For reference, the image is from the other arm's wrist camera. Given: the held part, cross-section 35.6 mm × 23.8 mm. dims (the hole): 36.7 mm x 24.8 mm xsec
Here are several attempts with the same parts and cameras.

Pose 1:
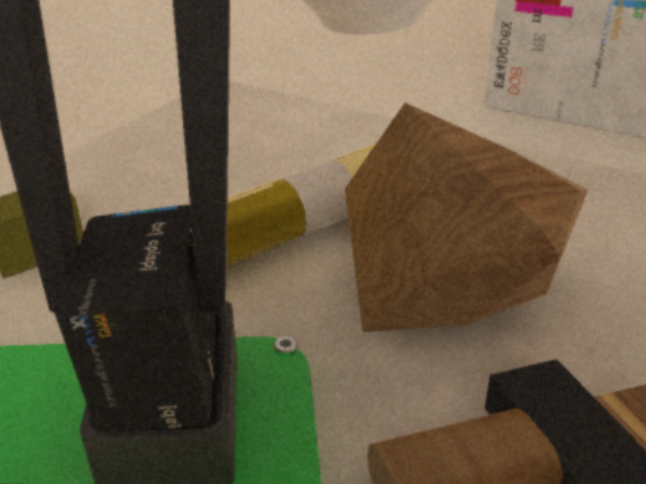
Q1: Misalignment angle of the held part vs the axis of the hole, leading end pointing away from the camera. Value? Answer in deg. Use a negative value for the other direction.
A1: -2
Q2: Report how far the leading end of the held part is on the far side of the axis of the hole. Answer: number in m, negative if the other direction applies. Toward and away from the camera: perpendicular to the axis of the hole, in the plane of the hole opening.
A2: -0.003
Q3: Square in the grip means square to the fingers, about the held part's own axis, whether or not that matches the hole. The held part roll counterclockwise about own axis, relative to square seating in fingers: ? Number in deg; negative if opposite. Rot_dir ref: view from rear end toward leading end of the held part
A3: 0
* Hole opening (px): [162, 361]
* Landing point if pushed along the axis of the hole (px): [160, 371]

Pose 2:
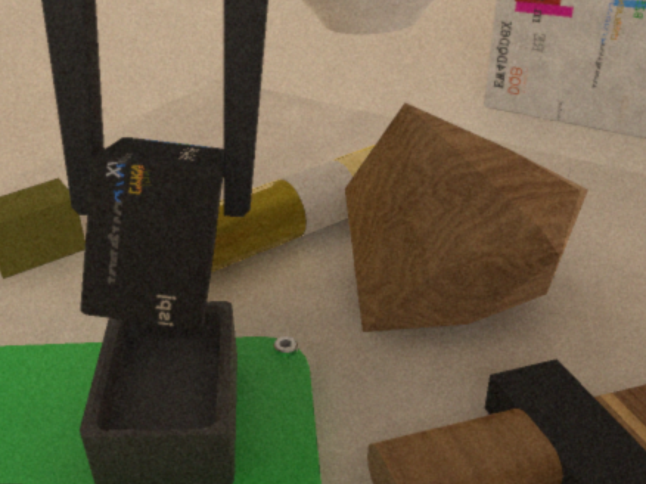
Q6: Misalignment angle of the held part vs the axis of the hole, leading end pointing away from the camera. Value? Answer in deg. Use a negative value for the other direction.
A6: -16
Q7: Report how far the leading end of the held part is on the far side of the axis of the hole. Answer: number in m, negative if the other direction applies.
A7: 0.002
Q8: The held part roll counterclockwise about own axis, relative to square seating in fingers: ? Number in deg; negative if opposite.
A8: 1
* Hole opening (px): [162, 361]
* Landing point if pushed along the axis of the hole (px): [163, 355]

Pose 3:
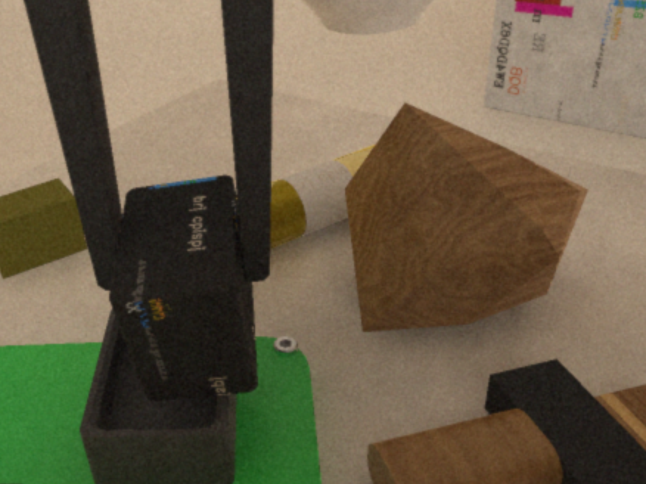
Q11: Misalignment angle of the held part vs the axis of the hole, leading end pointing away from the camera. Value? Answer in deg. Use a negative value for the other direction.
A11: 6
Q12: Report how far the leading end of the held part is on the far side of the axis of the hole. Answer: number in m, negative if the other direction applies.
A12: 0.004
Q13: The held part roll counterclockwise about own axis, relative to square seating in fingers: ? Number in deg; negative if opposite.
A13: 0
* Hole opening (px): [162, 361]
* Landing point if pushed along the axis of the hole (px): [204, 343]

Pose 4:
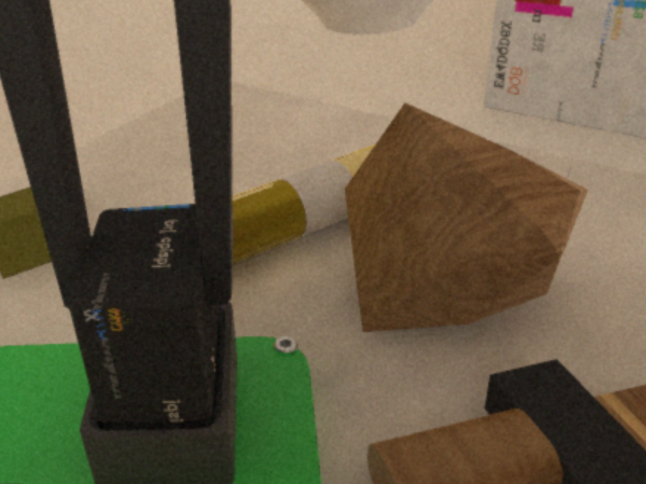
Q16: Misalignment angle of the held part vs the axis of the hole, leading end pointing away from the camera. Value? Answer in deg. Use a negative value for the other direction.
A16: 0
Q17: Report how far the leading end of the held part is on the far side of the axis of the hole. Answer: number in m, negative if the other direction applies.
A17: 0.000
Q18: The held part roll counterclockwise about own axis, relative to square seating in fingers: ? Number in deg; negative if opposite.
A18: 0
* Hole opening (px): [162, 361]
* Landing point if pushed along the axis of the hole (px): [162, 361]
